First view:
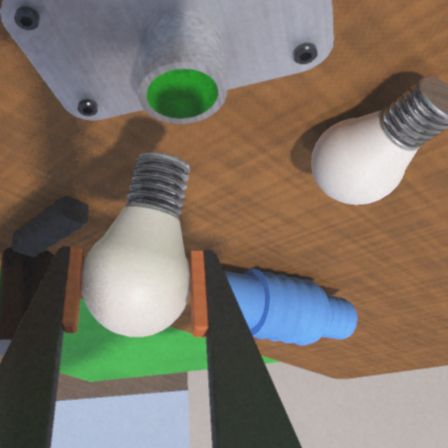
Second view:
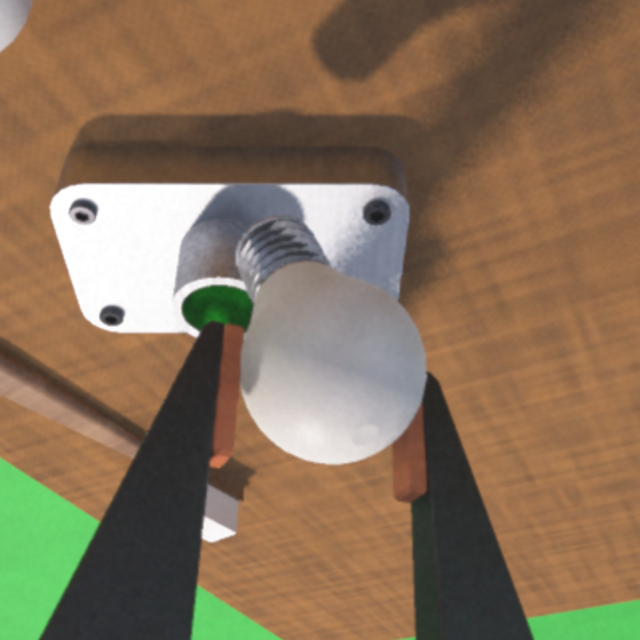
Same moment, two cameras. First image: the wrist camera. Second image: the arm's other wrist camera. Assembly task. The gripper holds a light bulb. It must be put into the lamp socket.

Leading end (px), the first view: (164, 162)
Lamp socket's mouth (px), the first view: (182, 95)
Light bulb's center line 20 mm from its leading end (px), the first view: (142, 253)
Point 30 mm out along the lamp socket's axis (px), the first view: (186, 243)
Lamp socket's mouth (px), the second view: (222, 311)
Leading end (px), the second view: (274, 248)
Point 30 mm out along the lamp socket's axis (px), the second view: (207, 484)
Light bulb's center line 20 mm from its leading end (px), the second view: (317, 337)
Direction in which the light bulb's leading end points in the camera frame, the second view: [-0.30, -0.58, 0.76]
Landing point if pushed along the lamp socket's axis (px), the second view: (274, 238)
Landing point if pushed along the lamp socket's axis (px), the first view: (164, 154)

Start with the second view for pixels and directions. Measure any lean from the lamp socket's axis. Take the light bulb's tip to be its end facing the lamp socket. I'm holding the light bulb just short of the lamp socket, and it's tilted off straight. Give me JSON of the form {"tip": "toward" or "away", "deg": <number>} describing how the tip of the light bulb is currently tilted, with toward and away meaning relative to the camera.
{"tip": "away", "deg": 12}

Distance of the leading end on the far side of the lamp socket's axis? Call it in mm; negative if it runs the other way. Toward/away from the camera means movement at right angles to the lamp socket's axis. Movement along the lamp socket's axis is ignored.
-17.1

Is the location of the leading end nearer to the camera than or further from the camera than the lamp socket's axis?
Nearer

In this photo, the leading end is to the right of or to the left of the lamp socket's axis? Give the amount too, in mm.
7.3 mm right

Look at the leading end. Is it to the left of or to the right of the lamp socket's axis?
Right

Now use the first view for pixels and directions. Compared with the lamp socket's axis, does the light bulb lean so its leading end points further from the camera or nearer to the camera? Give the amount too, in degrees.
15 degrees nearer

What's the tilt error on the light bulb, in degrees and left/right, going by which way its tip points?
13° right

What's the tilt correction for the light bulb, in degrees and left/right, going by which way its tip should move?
13° left
